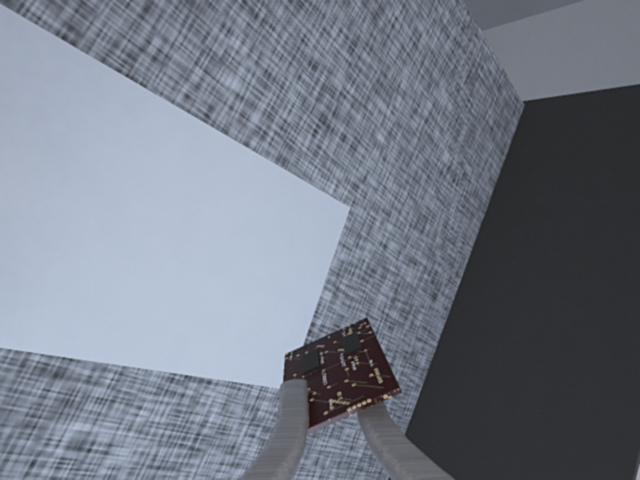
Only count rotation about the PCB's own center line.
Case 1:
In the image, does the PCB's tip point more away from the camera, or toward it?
Away
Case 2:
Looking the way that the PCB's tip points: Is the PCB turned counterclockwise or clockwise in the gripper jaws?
Counterclockwise
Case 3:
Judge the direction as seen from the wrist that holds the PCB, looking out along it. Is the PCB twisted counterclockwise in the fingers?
Yes
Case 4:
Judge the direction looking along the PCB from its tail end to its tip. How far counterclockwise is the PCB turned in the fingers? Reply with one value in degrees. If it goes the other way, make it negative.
24
